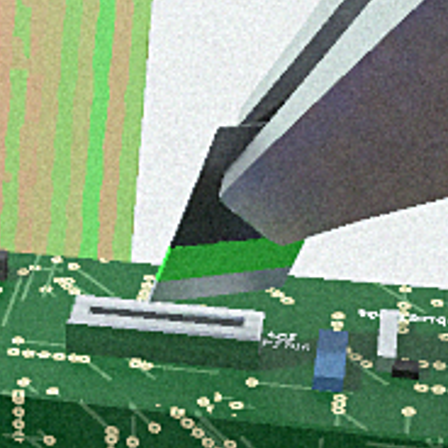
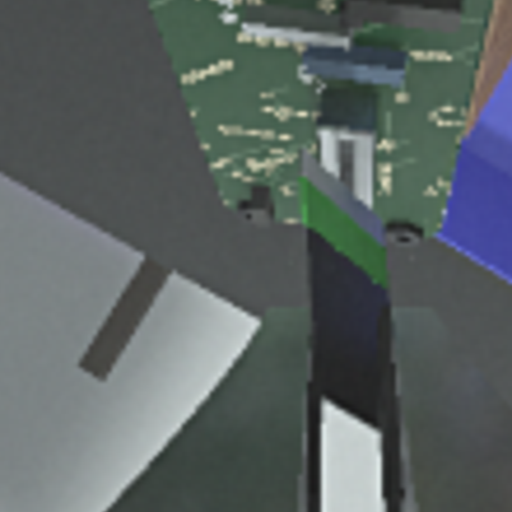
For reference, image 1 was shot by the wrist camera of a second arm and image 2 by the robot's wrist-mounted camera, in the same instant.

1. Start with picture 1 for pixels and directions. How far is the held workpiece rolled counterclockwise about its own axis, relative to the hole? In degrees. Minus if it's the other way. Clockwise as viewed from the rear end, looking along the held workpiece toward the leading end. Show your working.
Across its leading end, its midline runs from (148, 301) to (280, 285)
Matched to the hole, that would run from (145, 273) to (285, 314)
So it's rolled about 31° counterclockwise
Final answer: 31
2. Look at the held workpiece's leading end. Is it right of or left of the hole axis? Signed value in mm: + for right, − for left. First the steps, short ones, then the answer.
Leading end at (214, 293), hole at (164, 315)
Gap along the axis ≈ 4.0 mm
Pushed straight in, it lands at (212, 320)
Its miss has a component of 48.3 px right
Scale that way ≈ 8.27 px/mm
Offset = 48.3 / 8.27 = 5.8 mm
Final answer: 5.8
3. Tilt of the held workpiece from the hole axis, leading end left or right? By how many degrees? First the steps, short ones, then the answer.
Leading end at (214, 293)
10 mm back along its center line: (239, 239)
If it were straight, that would be at (219, 223)
The difference has a component of 20.6 px right
At about 8.7 px/mm, that's 20.6 / 8.7 = 2.4 mm
Its rear end leans asin(2.4 / 10) = 14° that way, so its leading end points left
Final answer: 14 degrees left
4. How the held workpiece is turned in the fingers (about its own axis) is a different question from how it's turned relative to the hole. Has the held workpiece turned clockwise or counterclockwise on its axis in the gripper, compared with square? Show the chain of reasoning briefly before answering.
Across its leading end, its midline runs from (148, 301) to (280, 285)
Square in the fingers, that would run from (145, 272) to (285, 314)
So it's rolled about 32° counterclockwise
Final answer: counterclockwise
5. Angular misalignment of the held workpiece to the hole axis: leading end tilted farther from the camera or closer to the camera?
farther
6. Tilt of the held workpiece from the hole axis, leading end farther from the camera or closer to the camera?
farther
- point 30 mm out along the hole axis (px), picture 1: (175, 100)
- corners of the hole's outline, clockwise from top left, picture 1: (90, 304), (243, 318), (242, 326), (87, 311)
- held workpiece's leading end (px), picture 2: (341, 185)
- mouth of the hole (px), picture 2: (346, 172)
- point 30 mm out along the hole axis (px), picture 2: (306, 415)
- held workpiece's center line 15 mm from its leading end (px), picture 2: (352, 299)
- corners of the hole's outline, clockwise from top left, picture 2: (336, 139), (352, 141), (354, 200), (340, 198)
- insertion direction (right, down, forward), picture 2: [0.16, -0.97, 0.18]
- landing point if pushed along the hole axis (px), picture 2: (347, 153)
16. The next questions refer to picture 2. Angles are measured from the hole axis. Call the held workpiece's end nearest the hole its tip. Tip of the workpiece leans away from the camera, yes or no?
Yes
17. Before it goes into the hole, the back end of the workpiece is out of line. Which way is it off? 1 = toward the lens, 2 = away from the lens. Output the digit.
1
